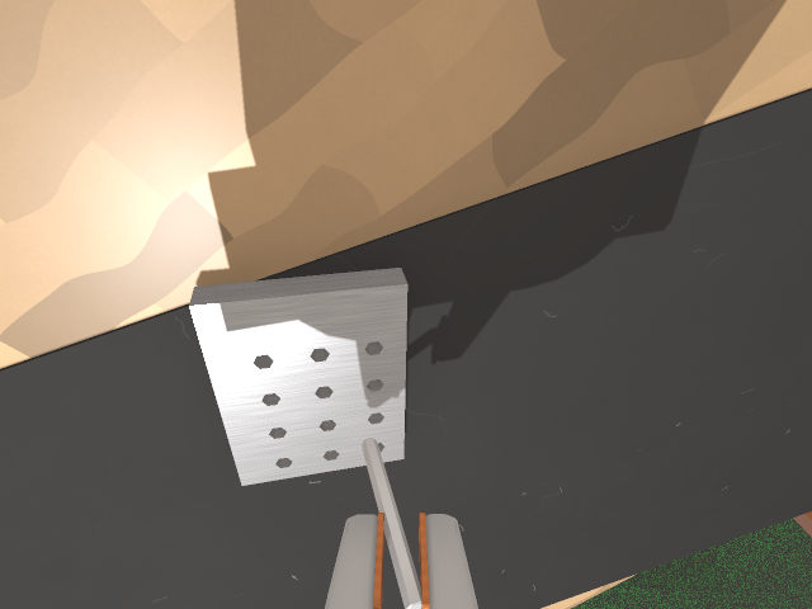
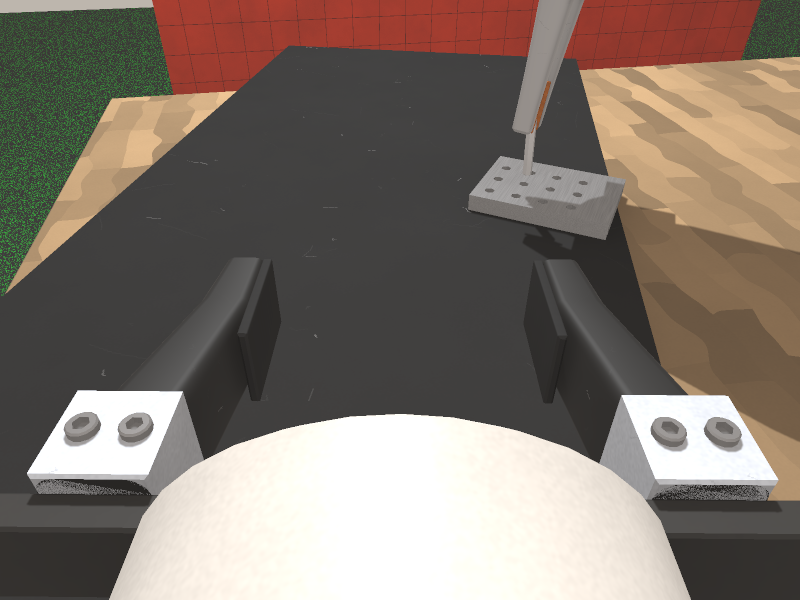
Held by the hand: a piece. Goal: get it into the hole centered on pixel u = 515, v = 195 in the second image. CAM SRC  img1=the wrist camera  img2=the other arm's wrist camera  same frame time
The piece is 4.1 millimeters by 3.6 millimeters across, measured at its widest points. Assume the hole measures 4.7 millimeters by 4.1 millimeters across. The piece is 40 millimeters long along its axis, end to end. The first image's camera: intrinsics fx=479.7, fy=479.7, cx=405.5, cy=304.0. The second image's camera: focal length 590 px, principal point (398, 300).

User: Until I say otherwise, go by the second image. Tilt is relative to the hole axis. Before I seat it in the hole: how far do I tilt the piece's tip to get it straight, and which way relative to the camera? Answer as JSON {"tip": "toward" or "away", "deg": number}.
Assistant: {"tip": "toward", "deg": 4}
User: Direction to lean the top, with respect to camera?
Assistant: Away from the camera.
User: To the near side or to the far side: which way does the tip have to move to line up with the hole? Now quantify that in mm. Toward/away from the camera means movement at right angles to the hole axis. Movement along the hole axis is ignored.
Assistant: 3 mm to the near side
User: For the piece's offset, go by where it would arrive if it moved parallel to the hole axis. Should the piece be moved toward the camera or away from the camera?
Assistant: toward the camera
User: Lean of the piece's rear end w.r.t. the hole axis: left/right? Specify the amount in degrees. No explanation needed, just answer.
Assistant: 3° left
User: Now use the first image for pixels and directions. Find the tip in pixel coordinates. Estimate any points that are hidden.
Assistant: (368, 442)
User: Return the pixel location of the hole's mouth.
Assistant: (376, 418)
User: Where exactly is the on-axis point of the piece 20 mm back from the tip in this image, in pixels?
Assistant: (389, 513)
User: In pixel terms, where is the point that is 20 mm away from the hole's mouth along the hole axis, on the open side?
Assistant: (389, 480)
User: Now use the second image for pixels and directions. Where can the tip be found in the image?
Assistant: (527, 173)
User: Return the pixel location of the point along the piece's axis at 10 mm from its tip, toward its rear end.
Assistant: (528, 153)
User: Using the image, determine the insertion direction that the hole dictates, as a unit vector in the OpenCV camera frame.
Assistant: [0.00, 0.79, 0.61]
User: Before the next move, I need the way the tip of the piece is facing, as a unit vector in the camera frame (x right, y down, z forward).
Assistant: [0.06, 0.75, 0.66]
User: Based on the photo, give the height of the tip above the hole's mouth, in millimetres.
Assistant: 10
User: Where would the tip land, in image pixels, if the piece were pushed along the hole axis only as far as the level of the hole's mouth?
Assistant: (524, 194)
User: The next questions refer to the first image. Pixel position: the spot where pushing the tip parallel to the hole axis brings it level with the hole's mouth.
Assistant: (363, 413)
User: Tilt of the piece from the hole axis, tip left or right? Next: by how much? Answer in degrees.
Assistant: 4° left
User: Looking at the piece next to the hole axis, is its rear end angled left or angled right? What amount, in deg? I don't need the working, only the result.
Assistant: 4° right
